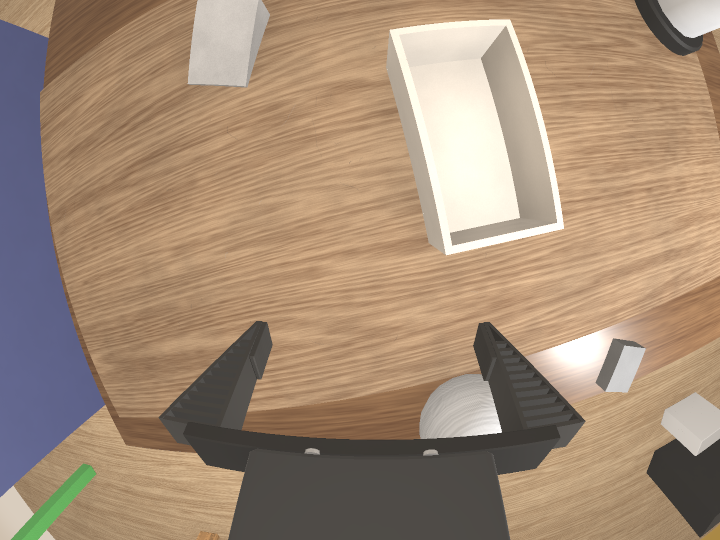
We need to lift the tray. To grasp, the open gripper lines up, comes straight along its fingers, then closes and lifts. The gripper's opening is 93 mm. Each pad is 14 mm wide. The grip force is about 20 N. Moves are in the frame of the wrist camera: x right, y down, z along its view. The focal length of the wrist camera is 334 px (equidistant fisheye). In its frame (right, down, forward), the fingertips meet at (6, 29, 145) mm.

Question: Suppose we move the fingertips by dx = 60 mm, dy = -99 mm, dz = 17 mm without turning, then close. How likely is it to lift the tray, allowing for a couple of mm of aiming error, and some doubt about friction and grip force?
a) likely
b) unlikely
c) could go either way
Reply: a

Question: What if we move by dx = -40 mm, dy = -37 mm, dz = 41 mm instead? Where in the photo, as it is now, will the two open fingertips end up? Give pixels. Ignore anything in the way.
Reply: (223, 256) and (382, 255)

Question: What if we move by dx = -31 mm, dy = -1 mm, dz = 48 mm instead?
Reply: (243, 315) and (397, 318)
